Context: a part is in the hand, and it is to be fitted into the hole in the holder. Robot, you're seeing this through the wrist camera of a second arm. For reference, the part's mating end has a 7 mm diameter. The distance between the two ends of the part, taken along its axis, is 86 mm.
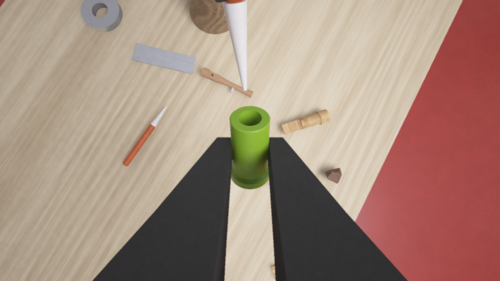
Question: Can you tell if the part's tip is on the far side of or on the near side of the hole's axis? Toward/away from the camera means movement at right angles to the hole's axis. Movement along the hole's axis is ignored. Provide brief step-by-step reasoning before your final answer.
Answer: Leading end at (244, 89), hole at (250, 117)
Gap along the axis ≈ 14.3 mm
Pushed straight in, it lands at (245, 120)
Its miss has a component of 2.6 px to the near side
Scale that way ≈ 1.68 px/mm
Offset = 2.6 / 1.68 = 1.5 mm
So: near side

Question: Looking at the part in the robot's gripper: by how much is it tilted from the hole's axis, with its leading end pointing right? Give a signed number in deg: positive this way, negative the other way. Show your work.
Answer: Leading end at (244, 89)
20 mm back along its center line: (238, 31)
If it were straight, that would be at (244, 33)
The difference has a component of 6.0 px left
At about 3.34 px/mm, that's 6.0 / 3.34 = 1.8 mm
Its back end leans asin(1.8 / 20) = 5° that way, so its leading end points right
So: 5

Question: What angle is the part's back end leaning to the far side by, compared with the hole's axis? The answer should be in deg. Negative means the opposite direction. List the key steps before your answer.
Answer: Leading end at (244, 89)
20 mm back along its center line: (238, 31)
If it were straight, that would be at (244, 33)
The difference has a component of 2.7 px to the far side
At about 1.42 px/mm, that's 2.7 / 1.42 = 1.9 mm
Its back end leans asin(1.9 / 20) = 5° that way, so its leading end points to the near side
So: 5
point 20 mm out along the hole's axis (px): (250, 72)
